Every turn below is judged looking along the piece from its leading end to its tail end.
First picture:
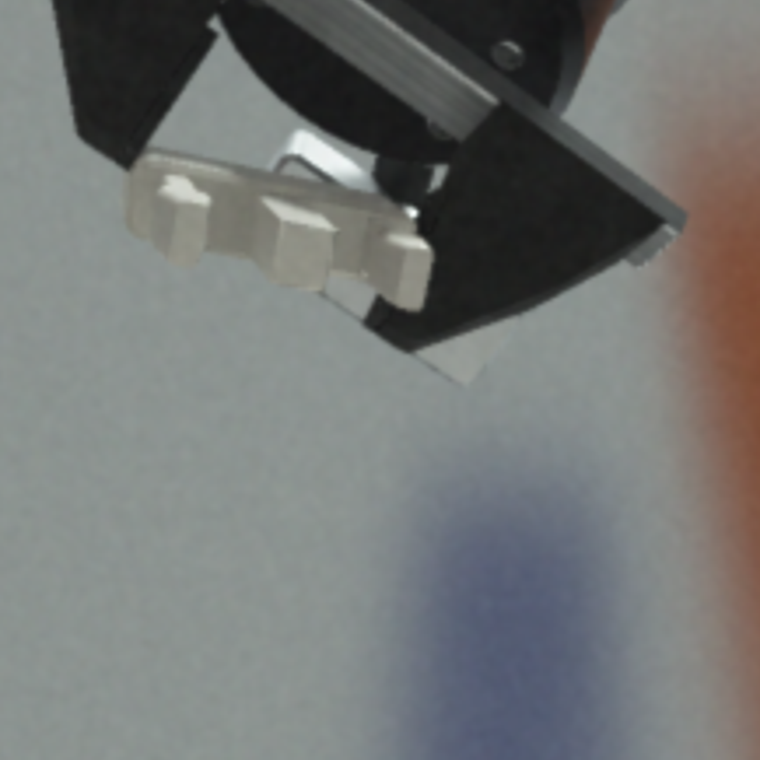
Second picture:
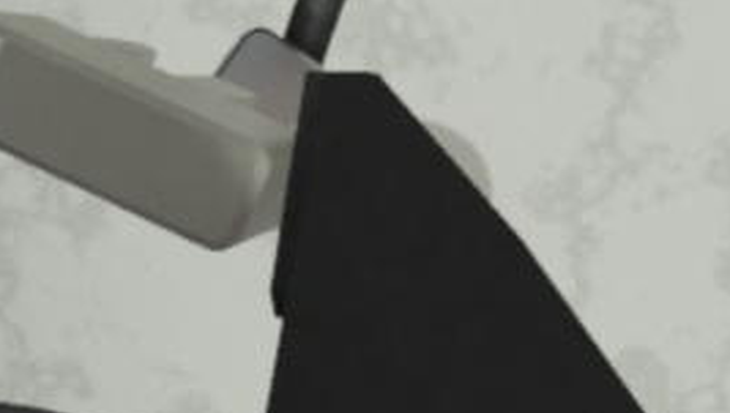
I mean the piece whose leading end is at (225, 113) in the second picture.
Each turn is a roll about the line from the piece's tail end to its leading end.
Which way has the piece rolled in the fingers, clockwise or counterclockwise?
counterclockwise
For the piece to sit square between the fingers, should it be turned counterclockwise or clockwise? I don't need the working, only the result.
clockwise
